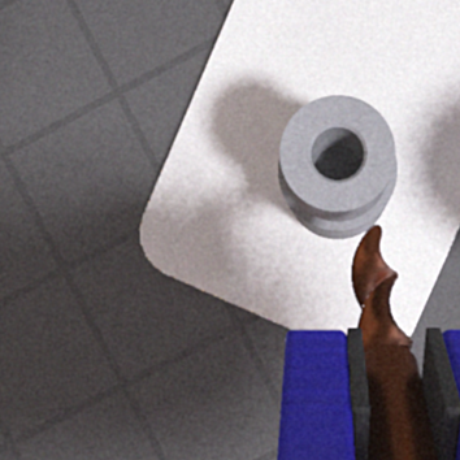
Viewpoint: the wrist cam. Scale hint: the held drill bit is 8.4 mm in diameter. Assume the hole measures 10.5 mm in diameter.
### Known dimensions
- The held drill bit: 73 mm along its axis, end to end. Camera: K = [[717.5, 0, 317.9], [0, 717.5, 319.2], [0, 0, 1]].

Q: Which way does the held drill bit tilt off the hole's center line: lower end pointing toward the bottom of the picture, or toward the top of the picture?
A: up

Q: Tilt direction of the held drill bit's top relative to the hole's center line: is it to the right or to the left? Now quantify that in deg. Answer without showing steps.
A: right, 1°

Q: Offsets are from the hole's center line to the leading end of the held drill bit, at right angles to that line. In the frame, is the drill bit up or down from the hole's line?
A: It's down from the line in the frame.

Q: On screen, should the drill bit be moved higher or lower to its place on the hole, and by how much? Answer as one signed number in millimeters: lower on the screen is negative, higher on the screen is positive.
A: +17.9 mm

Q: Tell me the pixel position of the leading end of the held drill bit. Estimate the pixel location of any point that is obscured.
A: (370, 243)

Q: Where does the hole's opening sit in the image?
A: (337, 153)

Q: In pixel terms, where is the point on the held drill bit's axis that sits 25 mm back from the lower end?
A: (379, 310)

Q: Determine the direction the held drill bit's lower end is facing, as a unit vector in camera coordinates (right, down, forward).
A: [0.00, -0.52, 0.86]

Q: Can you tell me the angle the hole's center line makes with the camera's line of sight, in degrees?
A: 11°

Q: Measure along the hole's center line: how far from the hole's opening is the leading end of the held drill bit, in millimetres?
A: Unclear from nearly end-on: about 0 to 8 mm. A look from the side would settle it.

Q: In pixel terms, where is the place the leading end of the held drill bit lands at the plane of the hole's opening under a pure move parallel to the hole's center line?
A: (368, 245)
